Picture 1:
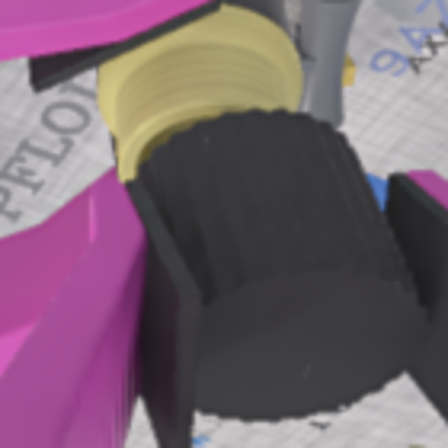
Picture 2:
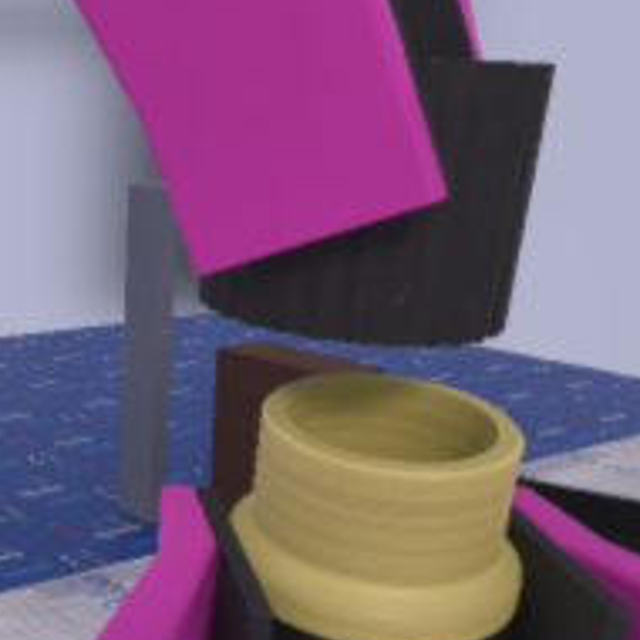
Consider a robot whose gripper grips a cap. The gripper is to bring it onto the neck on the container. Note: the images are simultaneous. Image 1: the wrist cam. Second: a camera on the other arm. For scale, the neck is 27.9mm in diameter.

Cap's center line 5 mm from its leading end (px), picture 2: x=352, y=264
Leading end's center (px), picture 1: x=240, y=191

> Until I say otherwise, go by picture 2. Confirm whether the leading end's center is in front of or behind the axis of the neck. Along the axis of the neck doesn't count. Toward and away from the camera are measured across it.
Behind

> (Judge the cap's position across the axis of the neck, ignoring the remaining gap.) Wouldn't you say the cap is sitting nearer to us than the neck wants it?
No
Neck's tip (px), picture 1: x=209, y=167
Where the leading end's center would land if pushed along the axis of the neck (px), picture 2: x=333, y=398
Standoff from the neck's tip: 11 mm
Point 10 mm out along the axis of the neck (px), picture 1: x=216, y=217
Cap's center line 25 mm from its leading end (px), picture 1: x=287, y=338

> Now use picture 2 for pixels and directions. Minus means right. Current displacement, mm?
6 mm

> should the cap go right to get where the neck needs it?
yes
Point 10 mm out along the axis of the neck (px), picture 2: x=403, y=333
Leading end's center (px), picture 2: x=346, y=308
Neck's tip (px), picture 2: x=389, y=417
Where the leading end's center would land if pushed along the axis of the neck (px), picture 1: x=231, y=137

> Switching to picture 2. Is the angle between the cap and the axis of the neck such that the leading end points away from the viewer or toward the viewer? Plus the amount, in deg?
Toward, 6°

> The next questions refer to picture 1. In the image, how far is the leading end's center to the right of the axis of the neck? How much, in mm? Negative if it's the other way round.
4

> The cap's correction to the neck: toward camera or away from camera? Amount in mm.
Away from camera, 6 mm.

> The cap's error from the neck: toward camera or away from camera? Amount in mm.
Toward camera, 6 mm.
